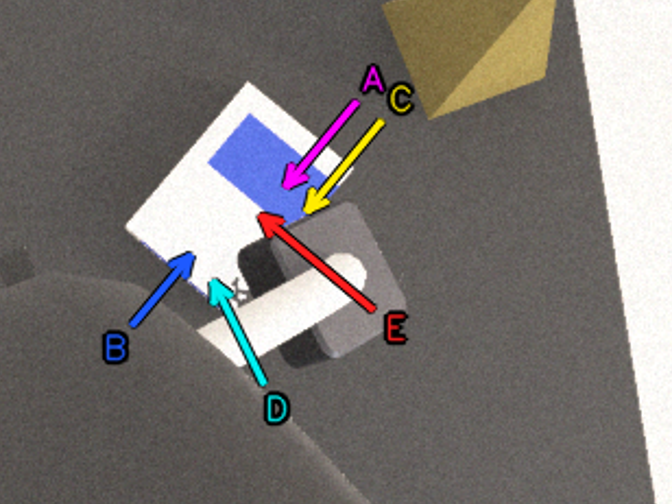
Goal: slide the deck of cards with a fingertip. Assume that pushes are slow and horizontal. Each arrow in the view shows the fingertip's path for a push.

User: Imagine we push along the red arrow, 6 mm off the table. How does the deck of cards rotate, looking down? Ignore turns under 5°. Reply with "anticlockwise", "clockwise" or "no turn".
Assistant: no turn
